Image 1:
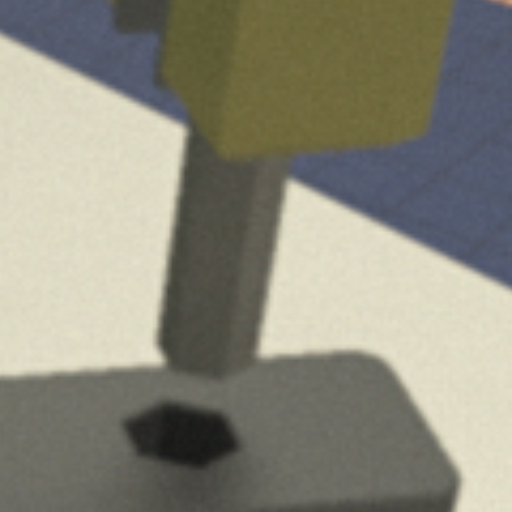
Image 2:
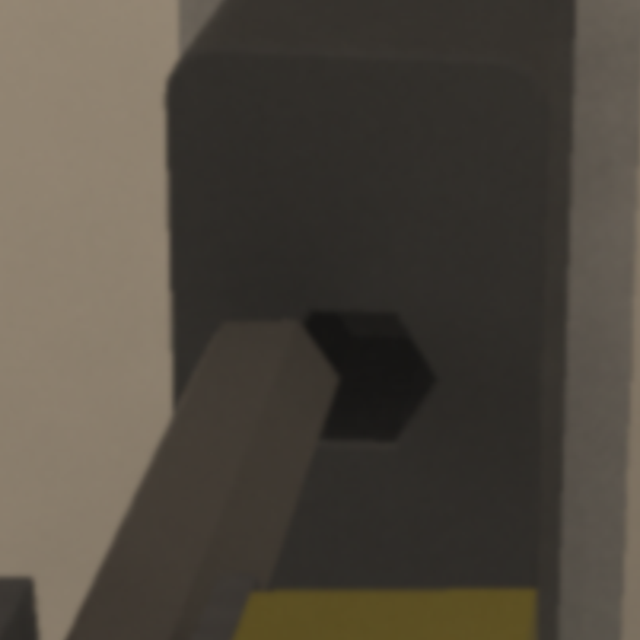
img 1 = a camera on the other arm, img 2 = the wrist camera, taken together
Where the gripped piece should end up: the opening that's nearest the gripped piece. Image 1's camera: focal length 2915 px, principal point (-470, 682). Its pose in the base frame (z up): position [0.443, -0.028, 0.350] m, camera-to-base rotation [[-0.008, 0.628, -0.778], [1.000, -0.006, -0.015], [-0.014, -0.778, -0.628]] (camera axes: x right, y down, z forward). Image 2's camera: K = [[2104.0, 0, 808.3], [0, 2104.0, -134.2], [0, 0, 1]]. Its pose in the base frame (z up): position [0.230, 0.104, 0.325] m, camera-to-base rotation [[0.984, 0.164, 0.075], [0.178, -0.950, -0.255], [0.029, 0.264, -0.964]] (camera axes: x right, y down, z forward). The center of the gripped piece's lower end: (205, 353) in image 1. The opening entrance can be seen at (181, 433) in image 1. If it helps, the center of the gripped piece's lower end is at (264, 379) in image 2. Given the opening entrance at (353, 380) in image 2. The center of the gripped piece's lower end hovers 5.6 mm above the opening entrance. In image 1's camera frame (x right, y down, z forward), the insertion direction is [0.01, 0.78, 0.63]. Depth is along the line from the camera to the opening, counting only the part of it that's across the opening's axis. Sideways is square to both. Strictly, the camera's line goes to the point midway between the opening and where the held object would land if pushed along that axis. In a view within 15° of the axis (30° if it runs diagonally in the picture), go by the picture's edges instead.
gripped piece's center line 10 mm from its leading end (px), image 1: (220, 261)
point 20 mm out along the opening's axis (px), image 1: (209, 246)
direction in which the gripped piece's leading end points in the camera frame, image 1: [0.01, 0.77, 0.64]
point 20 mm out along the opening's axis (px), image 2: (291, 550)
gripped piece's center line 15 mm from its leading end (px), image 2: (210, 509)
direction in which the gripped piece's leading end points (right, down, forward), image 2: [-0.04, -0.27, 0.96]
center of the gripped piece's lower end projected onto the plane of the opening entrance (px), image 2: (282, 337)
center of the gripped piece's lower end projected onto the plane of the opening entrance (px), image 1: (197, 403)
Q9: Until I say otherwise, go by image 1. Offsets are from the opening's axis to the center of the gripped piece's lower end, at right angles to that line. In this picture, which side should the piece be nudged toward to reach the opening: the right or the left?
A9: It should be nudged toward the left.
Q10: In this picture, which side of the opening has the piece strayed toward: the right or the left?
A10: It has strayed toward the right.
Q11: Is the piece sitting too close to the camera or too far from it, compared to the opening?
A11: Too far
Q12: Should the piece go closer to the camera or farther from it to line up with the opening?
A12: Closer
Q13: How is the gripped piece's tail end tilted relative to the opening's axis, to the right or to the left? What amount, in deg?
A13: 0°
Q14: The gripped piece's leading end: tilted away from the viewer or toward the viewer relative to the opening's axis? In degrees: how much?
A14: 1° away
